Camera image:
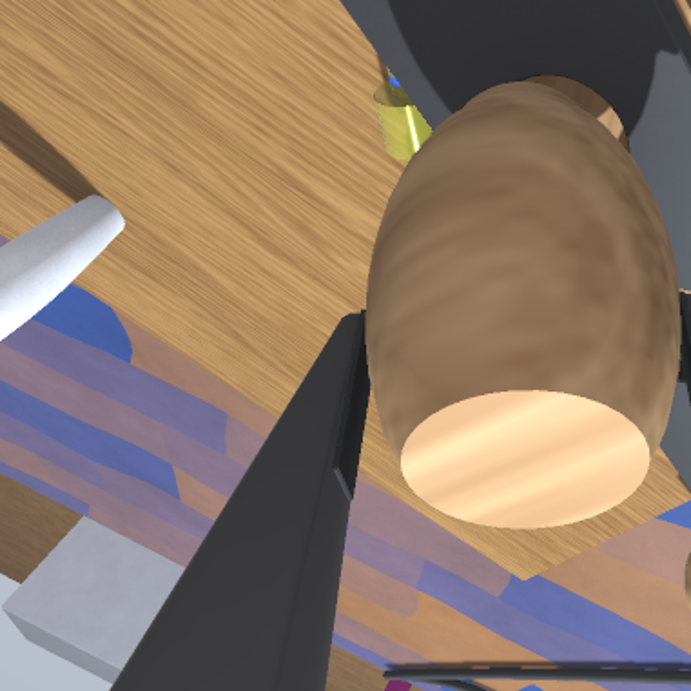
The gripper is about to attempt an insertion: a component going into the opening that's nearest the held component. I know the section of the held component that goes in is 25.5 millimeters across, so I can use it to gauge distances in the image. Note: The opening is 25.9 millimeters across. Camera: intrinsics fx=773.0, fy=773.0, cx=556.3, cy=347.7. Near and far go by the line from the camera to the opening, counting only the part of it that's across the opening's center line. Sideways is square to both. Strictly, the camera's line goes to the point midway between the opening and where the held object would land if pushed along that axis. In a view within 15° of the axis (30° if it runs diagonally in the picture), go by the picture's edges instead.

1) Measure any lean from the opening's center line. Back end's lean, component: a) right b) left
a

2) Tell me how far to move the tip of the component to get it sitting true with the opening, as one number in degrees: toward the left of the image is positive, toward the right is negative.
-20°

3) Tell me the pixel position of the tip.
x=522, y=145

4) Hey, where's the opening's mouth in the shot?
x=559, y=145

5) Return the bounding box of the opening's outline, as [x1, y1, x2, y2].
[493, 76, 627, 206]

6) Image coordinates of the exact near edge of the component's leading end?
x=555, y=89

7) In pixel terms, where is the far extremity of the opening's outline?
x=526, y=189

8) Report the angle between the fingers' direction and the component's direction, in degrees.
0

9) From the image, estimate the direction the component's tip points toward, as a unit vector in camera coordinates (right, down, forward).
[-0.04, -0.75, 0.67]

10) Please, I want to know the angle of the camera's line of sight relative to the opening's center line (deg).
37

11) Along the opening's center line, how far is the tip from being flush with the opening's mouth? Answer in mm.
4.8 mm

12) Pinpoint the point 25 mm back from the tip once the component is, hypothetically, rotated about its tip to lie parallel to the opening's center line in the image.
x=461, y=226

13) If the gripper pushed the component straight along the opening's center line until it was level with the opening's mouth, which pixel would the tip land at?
x=532, y=131

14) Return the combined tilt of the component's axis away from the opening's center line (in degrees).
23
